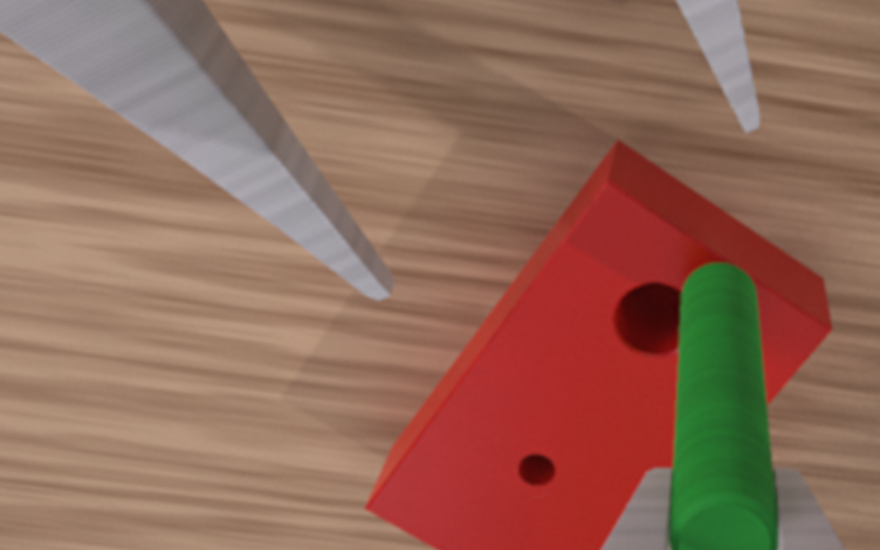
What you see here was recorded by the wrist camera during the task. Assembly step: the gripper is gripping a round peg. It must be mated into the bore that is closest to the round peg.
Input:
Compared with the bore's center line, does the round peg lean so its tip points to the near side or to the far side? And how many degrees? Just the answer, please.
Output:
2° to the far side

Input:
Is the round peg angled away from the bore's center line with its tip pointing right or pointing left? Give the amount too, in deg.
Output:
1° left

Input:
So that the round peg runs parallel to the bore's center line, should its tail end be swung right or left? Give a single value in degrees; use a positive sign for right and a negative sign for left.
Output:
-1

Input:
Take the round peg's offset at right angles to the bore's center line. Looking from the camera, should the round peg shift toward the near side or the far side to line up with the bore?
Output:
Far side

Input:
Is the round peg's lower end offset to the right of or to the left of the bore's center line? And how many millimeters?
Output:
9.1 mm right

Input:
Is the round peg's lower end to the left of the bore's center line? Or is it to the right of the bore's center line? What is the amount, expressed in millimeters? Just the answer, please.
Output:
9.1 mm right
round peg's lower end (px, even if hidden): [719, 294]
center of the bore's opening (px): [655, 320]
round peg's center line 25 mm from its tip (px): [720, 374]
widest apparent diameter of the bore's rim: 79 px
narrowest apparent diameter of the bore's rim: 71 px
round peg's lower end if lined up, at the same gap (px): [654, 324]
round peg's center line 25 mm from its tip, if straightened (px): [718, 380]
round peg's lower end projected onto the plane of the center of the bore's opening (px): [719, 290]
